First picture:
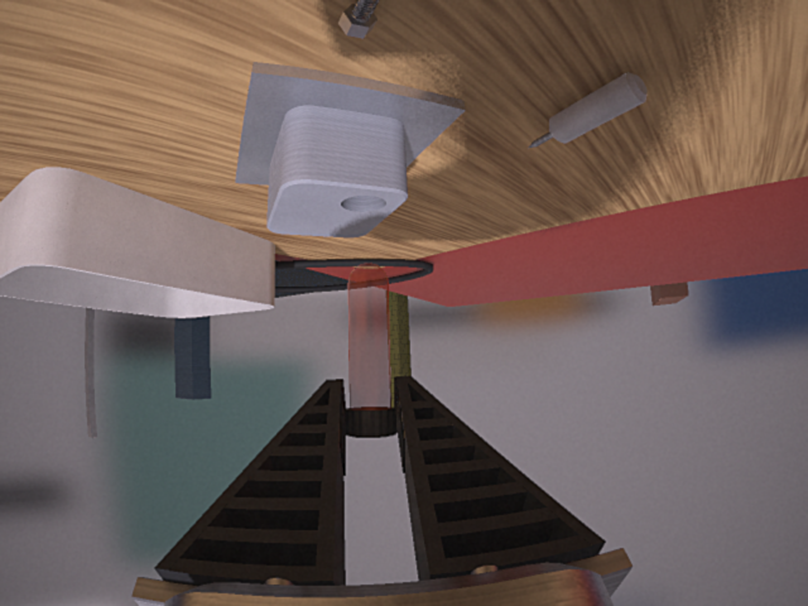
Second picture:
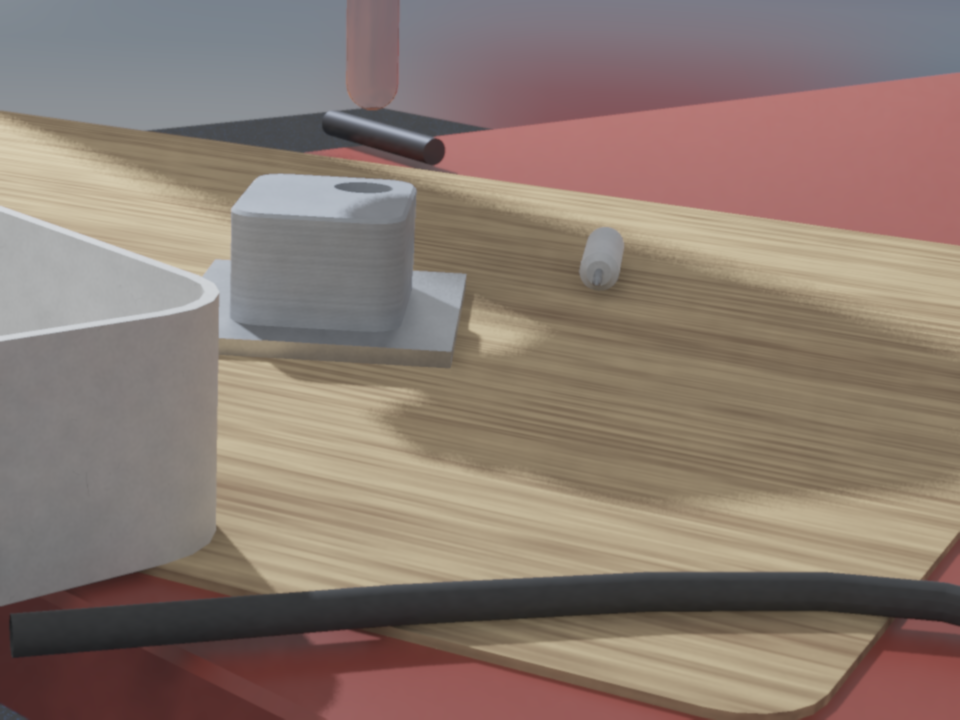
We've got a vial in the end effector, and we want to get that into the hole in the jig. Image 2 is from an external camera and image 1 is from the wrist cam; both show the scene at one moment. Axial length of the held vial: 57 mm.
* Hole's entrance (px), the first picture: (363, 204)
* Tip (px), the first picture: (368, 264)
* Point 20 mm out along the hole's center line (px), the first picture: (364, 260)
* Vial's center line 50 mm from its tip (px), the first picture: (370, 414)
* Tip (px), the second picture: (371, 109)
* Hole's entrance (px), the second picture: (363, 187)
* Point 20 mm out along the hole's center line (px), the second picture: (366, 112)
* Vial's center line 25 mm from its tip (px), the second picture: (373, 12)
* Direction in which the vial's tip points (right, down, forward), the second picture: [-0.03, 0.96, 0.26]
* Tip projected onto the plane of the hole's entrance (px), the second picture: (369, 188)
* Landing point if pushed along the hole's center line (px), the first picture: (366, 205)

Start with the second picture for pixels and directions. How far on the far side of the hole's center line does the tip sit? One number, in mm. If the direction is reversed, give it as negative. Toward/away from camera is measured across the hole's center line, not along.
-1.4
